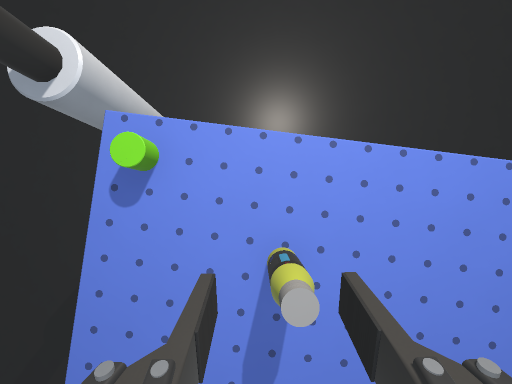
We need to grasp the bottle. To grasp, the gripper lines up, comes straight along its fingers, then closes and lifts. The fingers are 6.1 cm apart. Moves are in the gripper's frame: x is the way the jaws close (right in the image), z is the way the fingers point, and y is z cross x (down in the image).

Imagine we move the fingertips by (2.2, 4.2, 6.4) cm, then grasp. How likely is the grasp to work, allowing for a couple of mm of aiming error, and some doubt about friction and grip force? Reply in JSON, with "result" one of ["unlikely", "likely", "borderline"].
{"result": "likely"}
